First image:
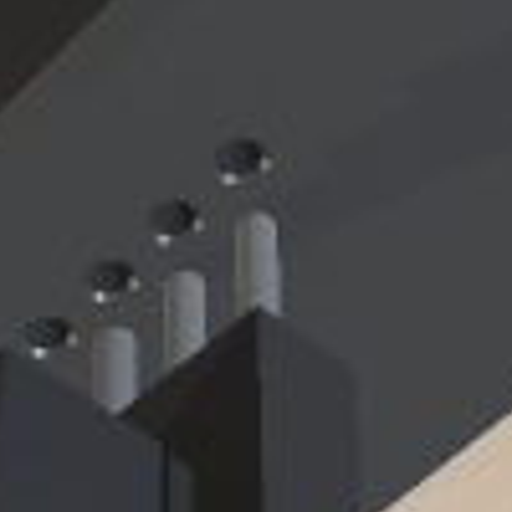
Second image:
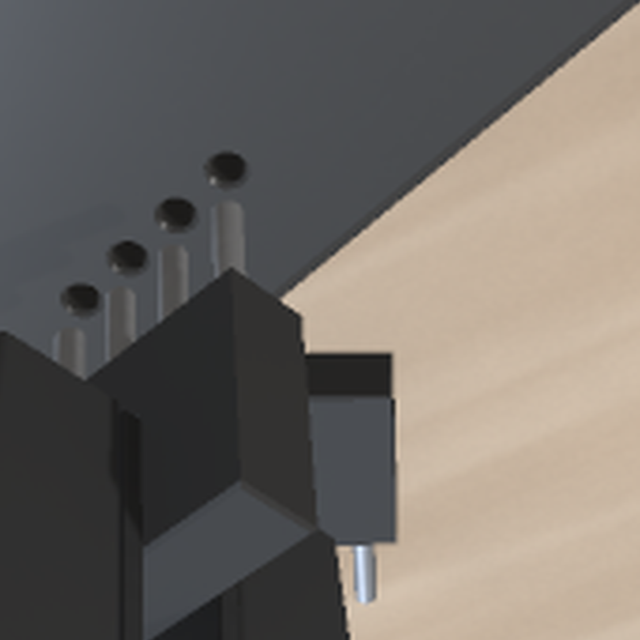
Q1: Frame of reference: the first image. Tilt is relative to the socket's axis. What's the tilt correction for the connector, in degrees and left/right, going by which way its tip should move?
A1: 5° left

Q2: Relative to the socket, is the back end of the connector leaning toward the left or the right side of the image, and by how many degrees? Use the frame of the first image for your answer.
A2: Toward the left side, 5 degrees

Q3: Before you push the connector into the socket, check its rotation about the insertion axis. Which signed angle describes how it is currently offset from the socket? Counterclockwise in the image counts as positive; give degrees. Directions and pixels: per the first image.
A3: -3°

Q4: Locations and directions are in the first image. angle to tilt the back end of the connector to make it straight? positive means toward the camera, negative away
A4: -5°
